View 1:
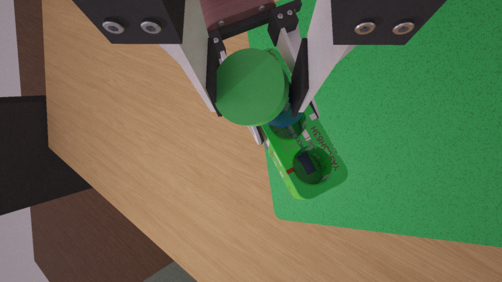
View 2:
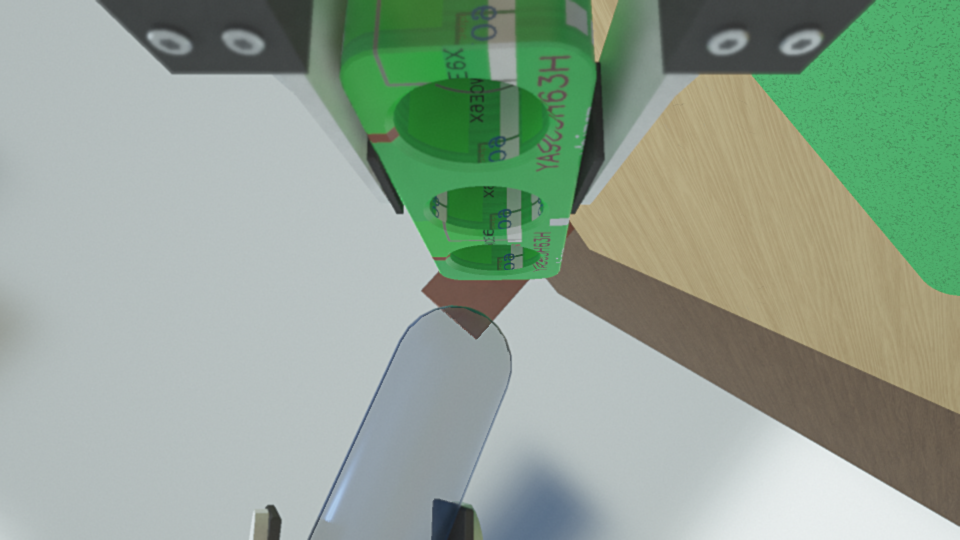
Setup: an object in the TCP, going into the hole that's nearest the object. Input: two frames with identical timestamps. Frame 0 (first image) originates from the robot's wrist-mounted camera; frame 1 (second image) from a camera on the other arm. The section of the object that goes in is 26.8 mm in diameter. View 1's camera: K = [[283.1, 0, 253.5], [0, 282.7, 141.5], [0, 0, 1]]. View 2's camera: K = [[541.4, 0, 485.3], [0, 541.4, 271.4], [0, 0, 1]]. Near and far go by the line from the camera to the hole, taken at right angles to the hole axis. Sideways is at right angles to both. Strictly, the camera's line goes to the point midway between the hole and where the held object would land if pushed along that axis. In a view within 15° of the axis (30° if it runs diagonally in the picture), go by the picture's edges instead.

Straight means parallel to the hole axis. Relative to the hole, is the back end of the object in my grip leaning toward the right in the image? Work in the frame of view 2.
No

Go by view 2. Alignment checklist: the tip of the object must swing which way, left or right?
left

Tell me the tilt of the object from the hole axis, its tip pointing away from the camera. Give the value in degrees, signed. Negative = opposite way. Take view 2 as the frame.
-3.2

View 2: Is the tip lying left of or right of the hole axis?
left

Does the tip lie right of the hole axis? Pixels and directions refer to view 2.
no

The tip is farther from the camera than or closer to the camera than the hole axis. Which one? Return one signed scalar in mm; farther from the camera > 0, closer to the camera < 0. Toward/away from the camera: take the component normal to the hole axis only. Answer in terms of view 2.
-1.9

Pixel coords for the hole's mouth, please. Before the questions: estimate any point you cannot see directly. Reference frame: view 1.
(287, 120)

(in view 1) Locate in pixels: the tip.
(287, 108)

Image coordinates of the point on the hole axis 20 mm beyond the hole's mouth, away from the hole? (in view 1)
(290, 111)

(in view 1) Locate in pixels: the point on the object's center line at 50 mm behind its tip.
(264, 96)

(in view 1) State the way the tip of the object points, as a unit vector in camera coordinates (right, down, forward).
[0.34, 0.01, 0.94]

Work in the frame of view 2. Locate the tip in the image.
(476, 311)

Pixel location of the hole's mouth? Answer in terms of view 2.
(486, 213)

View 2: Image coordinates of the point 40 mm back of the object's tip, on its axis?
(403, 480)

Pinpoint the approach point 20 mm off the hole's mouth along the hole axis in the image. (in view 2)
(485, 291)

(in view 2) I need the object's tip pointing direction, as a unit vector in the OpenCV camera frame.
[0.39, -0.89, 0.23]

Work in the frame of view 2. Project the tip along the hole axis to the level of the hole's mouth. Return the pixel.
(477, 210)

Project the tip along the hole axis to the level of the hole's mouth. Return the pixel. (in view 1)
(283, 119)
